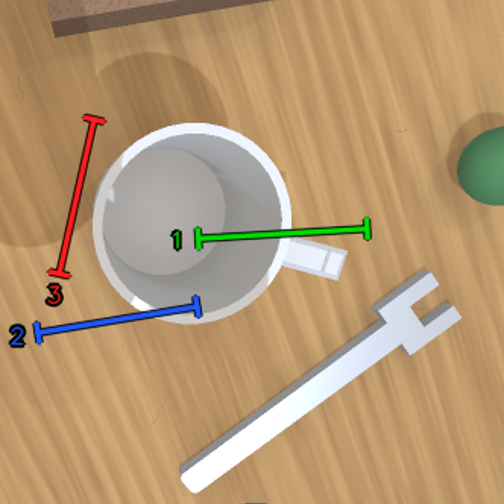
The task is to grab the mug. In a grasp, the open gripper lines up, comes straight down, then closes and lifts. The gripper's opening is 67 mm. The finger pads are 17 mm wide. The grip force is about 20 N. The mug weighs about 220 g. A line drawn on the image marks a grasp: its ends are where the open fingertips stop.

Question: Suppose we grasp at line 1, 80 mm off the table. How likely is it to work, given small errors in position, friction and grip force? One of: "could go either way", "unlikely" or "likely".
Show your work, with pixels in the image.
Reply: Open fingertips: [198, 238] and [367, 228]
Way in: clear.
The fingers overlap it by 21 mm from their tips.
Width at the pads: 33 mm
Once gripped, the pads press on it about 15° from head-on.
Weight: about 220 g
Center of mass: [186, 221], 33 mm horizontally from the middle of where it's gripped
The pads can hold that.
Answer: likely
